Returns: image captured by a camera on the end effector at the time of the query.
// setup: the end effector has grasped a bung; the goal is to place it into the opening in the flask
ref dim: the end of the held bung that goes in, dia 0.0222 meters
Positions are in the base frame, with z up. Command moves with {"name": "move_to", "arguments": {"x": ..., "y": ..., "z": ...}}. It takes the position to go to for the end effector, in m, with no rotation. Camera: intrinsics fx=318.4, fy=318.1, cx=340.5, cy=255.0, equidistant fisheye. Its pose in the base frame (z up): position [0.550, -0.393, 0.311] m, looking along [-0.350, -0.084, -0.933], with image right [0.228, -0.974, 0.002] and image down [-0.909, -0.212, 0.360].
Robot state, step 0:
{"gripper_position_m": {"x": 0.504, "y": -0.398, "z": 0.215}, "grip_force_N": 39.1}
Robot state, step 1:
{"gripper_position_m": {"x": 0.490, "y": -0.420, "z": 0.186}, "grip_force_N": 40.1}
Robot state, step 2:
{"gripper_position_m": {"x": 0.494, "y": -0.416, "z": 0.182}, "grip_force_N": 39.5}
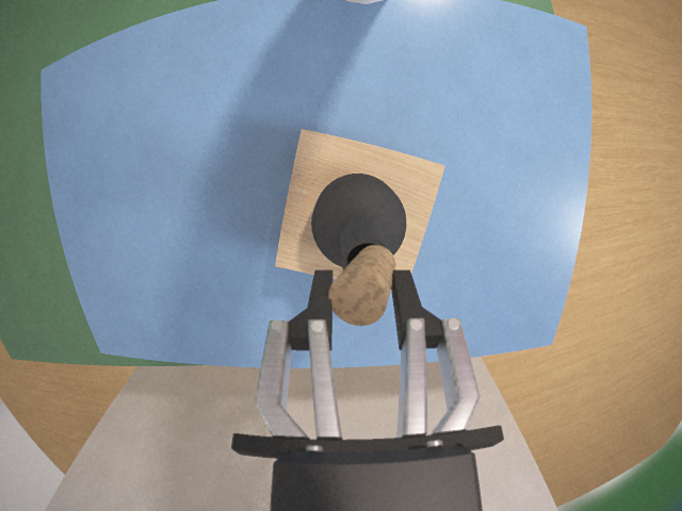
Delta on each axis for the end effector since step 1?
{"x": 0.004, "y": 0.004, "z": -0.004}
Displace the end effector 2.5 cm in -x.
{"name": "move_to", "arguments": {"x": 0.469, "y": -0.416, "z": 0.182}}
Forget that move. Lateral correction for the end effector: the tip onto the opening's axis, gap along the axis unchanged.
{"name": "move_to", "arguments": {"x": 0.490, "y": -0.413, "z": 0.182}}
